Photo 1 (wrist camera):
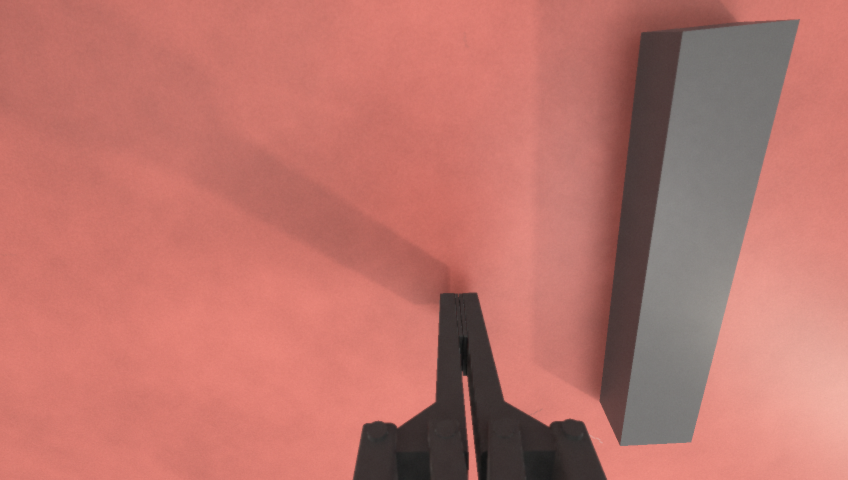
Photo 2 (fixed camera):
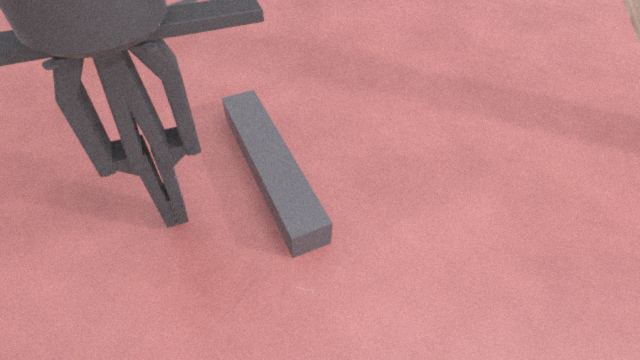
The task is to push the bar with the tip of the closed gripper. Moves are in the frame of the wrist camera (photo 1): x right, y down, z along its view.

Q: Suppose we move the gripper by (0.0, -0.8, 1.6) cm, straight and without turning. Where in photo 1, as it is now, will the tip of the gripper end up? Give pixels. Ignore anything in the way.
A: (456, 285)

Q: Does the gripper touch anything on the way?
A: Yes
